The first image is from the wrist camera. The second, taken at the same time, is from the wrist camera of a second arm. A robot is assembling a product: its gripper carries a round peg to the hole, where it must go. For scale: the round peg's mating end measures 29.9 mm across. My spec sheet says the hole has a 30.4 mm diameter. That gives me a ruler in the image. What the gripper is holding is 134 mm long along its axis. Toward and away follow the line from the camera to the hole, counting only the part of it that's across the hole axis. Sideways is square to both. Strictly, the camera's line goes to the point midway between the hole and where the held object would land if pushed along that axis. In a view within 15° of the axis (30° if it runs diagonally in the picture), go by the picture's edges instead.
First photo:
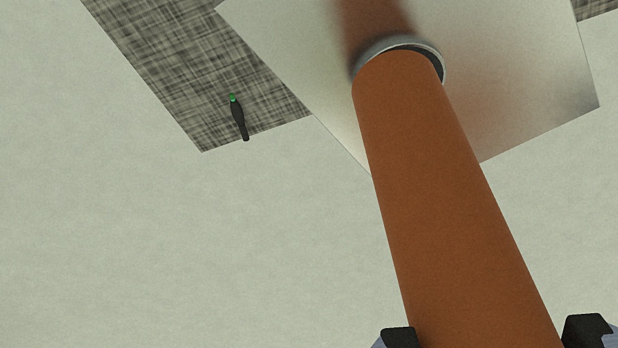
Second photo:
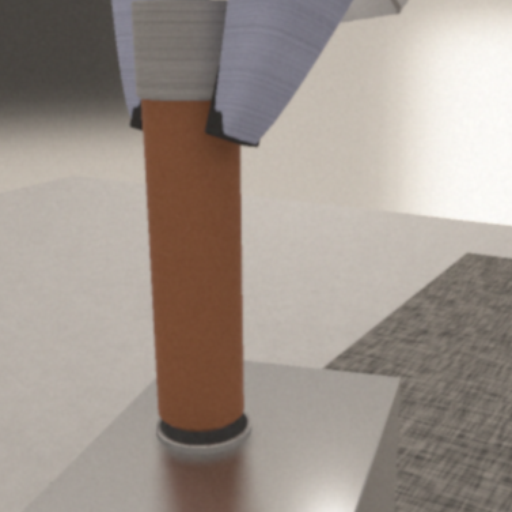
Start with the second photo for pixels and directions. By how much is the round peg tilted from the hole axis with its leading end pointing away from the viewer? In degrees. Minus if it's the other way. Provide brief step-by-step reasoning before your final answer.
If it were straight, the round peg would be seen about 62° from end-on
It's seen about 63° from end-on
Its rear end leans 63 - 62 = 1° away from the viewer, so its leading end points toward the viewer
Answer: -1

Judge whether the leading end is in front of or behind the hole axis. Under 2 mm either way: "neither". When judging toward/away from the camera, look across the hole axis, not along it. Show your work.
The second photo: leading end at (201, 413), hole at (204, 422)
The first photo: leading end at (392, 83), hole at (401, 83)
Let g be the gap along the axis, d the offset away from the second photo's camera, and s the offset to the right in the second photo
s ≈ -0.8 mm
In the second photo it looks 3.1 mm out along the axis: 0.88 g + 0.47 d = 3.1
In the first photo it looks -1.1 mm out along the axis: 0.65 g - 0.63 d - 0.42 s = -1.1
Solving: g = 1.5 mm, d = 3.8 mm
Answer: behind
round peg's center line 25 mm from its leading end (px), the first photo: (409, 130)
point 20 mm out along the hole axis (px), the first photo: (414, 120)
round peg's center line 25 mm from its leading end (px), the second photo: (199, 347)
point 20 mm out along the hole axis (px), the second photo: (201, 369)
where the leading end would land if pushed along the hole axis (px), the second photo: (201, 417)
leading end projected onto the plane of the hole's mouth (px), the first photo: (391, 80)
